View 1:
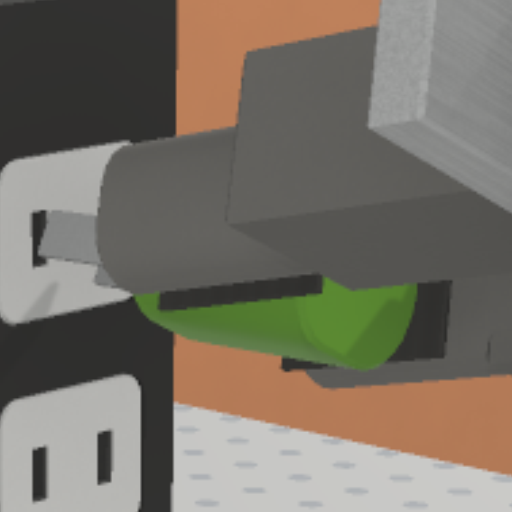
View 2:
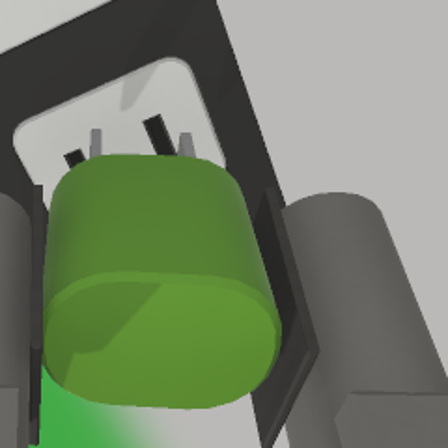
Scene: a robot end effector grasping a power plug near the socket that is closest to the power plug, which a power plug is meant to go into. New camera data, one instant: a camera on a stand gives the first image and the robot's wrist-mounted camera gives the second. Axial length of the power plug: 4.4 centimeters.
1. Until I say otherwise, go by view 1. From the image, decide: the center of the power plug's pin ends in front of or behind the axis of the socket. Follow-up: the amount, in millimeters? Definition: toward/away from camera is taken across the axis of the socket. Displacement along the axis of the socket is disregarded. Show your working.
View 1: tip at (73, 247), socket at (72, 232)
View 2: tip at (138, 149), socket at (120, 155)
Let g be the gap along the axis, d the offset away from view 1's camera, and s the offset downward in view 1
s ≈ 2.0 mm
In view 1 it looks 0.5 mm out along the axis: 0.74 g + 0.67 d = 0.5
In view 2 it looks 2.7 mm across the axis (right is positive): -1.0 d + 0.03 s = 2.7
Solving: g = 3.1 mm, d = -2.6 mm
Answer: 2.6 mm in front

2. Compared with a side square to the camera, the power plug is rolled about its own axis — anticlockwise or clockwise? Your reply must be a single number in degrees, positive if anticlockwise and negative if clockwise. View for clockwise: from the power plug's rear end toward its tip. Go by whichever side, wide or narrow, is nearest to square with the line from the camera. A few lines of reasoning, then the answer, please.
Across its tip, its midline runs from (66, 269) to (80, 225)
Square to the camera, that would run from (69, 270) to (77, 224)
So it's rolled about 13° clockwise
Answer: -13

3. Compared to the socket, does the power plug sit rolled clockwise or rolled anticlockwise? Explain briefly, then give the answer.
Across its tip, its midline runs from (66, 269) to (80, 225)
Matched to the socket, that would run from (73, 270) to (73, 224)
So it's rolled about 26° clockwise
Answer: clockwise

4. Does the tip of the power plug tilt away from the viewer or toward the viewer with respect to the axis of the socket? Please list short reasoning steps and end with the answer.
If it were straight, the power plug would be seen about 48° from end-on
It's seen about 51° from end-on
Its rear end leans 51 - 48 = 3° away from the viewer, so its tip points toward the viewer
Answer: toward

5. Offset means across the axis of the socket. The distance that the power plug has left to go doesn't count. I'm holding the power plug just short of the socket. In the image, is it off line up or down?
down

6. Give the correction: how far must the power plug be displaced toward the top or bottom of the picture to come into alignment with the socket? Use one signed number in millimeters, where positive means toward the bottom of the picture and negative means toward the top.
-2.0 mm
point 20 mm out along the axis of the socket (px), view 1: (188, 250)
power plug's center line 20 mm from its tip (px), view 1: (197, 265)
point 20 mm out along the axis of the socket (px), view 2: (133, 224)
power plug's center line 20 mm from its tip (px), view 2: (145, 222)
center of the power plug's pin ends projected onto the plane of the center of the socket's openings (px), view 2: (136, 140)
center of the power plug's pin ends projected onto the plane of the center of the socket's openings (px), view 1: (56, 245)

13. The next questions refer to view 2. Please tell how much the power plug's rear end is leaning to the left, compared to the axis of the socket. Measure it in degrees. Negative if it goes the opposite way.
3

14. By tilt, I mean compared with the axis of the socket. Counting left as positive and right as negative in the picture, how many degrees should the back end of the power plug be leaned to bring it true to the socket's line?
-3°
